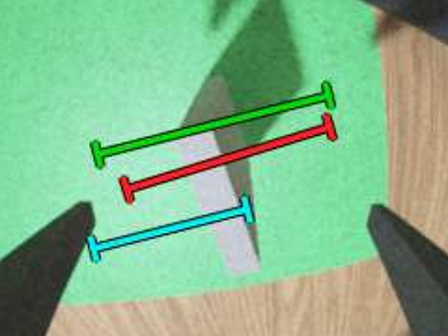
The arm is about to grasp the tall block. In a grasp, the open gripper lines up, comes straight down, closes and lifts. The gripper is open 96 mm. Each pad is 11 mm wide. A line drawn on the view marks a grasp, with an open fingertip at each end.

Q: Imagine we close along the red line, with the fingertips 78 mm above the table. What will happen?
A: It's held firmly, and lifts cleanly.
